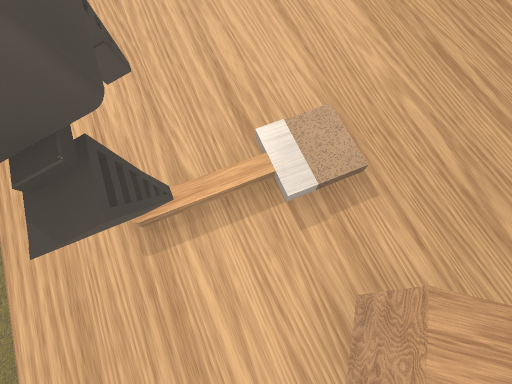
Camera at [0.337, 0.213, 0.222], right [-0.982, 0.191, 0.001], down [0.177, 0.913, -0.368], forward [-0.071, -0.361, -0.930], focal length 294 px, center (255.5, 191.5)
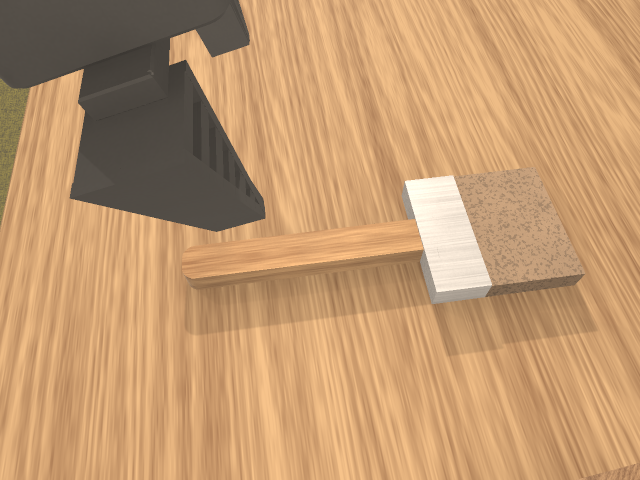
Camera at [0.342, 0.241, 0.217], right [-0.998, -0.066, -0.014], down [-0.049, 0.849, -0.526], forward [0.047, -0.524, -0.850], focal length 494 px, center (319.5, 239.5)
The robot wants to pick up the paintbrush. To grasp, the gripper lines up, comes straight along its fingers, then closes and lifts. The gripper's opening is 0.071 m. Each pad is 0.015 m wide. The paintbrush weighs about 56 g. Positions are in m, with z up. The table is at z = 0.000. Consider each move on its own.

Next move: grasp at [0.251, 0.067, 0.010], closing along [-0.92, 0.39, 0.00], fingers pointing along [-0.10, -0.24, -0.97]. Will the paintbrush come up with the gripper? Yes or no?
No

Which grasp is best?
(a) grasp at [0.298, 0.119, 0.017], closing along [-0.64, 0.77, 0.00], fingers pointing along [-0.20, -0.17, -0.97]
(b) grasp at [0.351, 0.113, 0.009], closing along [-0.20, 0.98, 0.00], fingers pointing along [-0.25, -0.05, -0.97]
(b)

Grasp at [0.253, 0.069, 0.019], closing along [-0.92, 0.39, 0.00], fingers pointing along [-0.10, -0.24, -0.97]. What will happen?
The fingers miss it, and close on air.

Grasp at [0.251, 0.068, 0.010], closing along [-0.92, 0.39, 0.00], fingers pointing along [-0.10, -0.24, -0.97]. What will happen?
It slips out as the fingers close.

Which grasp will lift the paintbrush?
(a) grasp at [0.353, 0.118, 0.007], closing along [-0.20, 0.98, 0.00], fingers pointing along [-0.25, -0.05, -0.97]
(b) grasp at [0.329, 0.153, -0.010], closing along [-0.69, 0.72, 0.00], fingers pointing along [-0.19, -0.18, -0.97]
(a)
